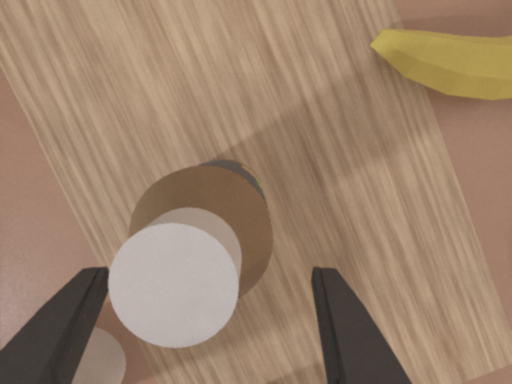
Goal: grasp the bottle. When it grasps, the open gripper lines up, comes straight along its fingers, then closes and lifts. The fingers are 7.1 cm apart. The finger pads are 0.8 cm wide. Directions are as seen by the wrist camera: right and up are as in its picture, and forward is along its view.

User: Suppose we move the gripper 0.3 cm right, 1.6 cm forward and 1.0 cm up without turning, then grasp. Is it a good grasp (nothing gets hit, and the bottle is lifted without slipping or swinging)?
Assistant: Yes

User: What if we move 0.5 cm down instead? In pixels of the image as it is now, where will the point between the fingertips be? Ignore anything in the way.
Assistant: [211, 288]

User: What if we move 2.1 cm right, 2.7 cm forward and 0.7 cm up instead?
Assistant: [267, 242]

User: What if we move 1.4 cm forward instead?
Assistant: [215, 265]
